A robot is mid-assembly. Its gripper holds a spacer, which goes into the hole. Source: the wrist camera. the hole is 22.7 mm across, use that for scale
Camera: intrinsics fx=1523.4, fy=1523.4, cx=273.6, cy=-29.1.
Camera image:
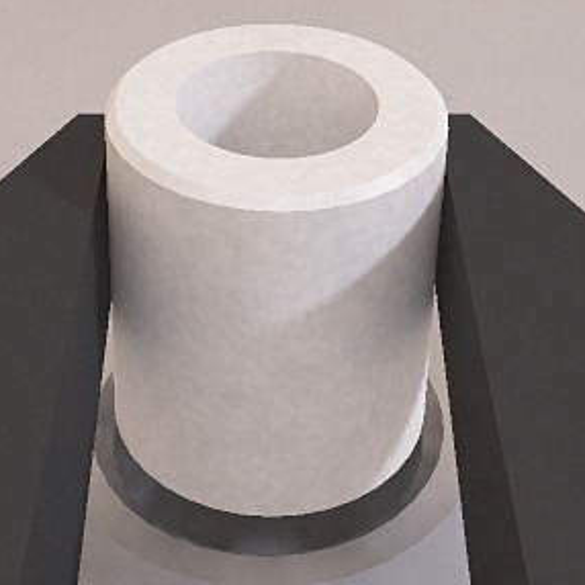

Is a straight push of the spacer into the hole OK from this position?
Yes. It's lined up and straight, so push it straight in.

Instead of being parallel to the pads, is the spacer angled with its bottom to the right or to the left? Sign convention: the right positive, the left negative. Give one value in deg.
-1

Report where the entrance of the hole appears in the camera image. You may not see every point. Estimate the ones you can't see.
(267, 417)

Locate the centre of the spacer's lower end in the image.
(269, 397)

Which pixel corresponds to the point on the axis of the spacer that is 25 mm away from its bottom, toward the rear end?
(276, 104)

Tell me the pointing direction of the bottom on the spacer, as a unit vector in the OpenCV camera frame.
[-0.02, 0.89, 0.45]

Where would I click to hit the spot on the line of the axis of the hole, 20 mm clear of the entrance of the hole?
(267, 191)

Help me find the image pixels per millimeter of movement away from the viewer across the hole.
9.7

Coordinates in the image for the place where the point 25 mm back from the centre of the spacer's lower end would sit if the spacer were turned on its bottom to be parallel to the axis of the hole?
(268, 104)

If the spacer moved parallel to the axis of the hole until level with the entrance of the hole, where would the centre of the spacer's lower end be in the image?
(269, 417)

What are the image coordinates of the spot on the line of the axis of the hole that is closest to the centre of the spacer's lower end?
(267, 397)

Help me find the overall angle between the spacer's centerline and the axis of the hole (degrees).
1°
